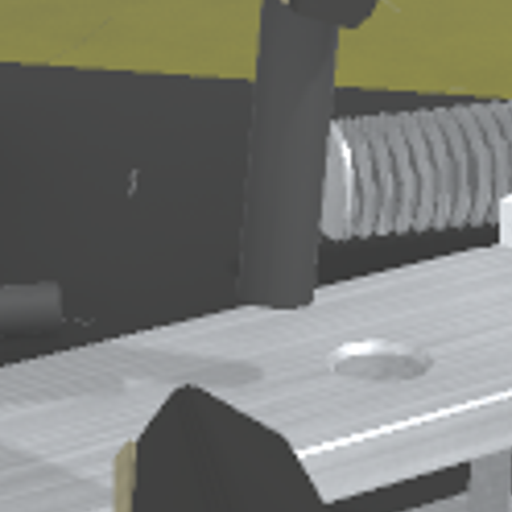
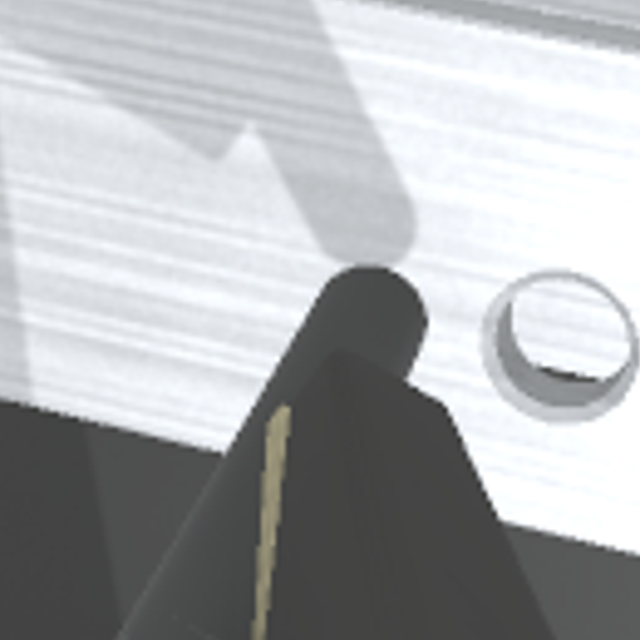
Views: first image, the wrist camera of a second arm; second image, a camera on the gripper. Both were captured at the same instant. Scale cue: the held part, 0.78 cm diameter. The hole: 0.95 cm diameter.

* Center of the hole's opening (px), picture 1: (379, 361)
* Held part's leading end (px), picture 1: (275, 297)
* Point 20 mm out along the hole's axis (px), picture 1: (384, 178)
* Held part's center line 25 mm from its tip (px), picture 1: (296, 55)
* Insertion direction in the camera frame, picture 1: [0.04, 0.92, 0.39]
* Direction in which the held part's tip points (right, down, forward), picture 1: [-0.04, 0.93, 0.36]
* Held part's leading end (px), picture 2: (370, 319)
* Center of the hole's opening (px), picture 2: (559, 348)
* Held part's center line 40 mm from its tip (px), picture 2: (238, 578)
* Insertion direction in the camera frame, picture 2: [0.32, -0.29, 0.90]
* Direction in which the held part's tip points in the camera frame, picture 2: [0.23, -0.32, 0.92]
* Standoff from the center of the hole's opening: 0.0090 m
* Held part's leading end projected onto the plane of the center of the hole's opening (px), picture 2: (403, 280)
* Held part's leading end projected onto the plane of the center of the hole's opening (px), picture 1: (274, 378)
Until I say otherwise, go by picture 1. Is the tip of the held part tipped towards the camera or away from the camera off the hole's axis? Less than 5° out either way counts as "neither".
neither
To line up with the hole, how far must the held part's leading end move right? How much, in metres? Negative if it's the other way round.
0.0108
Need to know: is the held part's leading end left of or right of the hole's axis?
Left
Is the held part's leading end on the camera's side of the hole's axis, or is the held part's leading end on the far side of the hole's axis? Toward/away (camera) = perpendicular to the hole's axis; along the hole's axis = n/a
Camera's side
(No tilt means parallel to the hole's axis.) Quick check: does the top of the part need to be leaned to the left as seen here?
Yes.
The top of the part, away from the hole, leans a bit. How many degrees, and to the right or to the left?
5° to the right
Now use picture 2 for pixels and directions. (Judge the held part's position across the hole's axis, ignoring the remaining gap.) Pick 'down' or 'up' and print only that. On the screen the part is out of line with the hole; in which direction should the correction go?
down
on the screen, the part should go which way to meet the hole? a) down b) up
a
